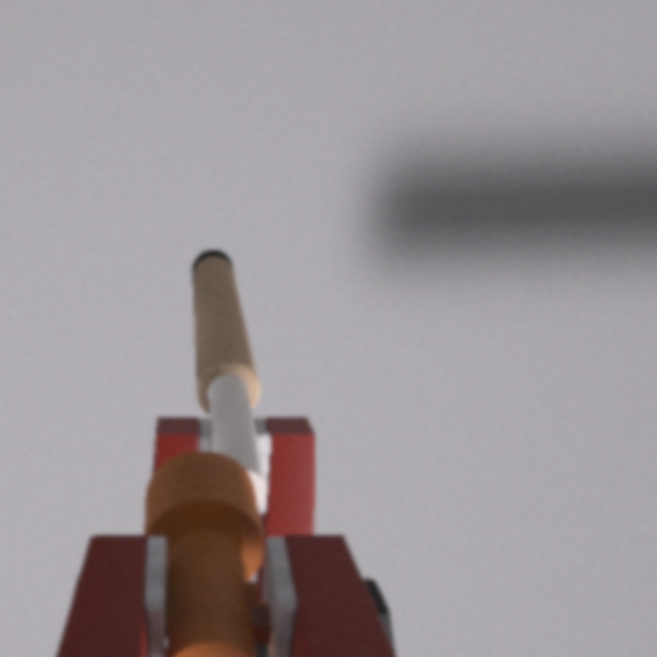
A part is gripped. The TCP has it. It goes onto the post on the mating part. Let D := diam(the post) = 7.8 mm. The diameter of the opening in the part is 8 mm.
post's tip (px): (241, 493)
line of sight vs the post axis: 27°
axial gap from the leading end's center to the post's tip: 0.8 mm

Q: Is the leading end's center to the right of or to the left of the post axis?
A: left
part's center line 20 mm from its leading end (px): (205, 577)
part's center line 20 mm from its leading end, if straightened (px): (202, 567)

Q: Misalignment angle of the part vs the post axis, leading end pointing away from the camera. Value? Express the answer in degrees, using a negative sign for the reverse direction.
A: -5

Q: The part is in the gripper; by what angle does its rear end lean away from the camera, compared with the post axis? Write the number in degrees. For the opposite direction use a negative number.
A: 5
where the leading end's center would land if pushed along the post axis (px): (199, 495)
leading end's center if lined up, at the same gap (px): (241, 495)
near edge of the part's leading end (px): (195, 449)
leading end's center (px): (200, 497)
